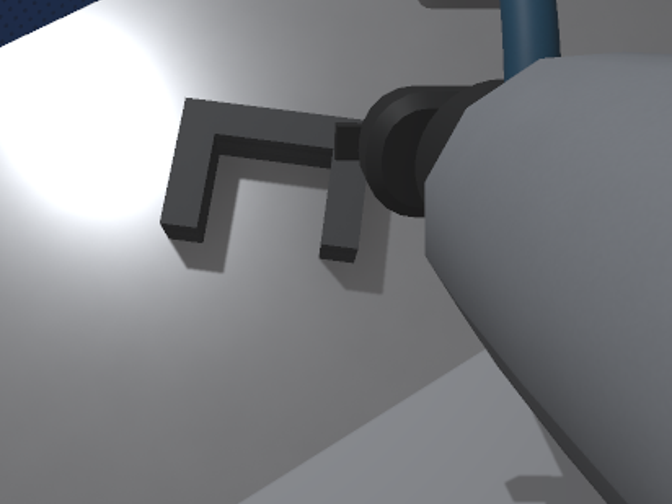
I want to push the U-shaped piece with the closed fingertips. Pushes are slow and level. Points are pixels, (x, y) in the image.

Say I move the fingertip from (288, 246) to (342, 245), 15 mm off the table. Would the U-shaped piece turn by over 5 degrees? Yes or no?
Yes
